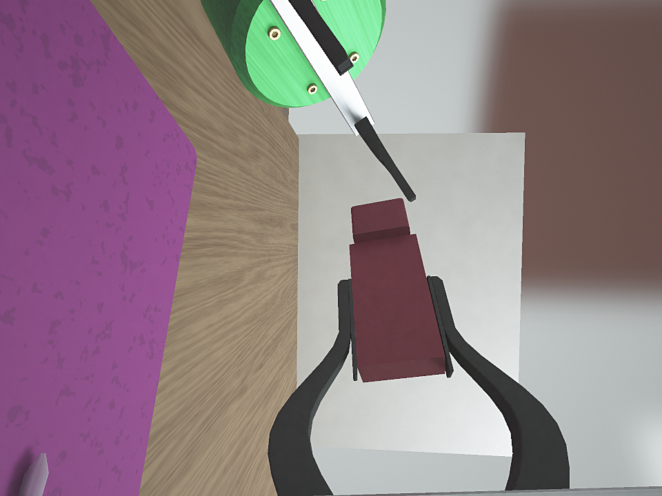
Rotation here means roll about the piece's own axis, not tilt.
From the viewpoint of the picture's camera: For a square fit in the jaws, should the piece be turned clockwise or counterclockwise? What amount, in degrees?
Clockwise, 10°
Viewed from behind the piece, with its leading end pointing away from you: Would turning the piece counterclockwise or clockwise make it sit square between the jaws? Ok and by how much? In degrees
Clockwise, 10°
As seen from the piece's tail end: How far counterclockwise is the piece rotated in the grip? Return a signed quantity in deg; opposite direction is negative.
10
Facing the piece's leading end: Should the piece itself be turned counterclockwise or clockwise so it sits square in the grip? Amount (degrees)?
Counterclockwise, 10°
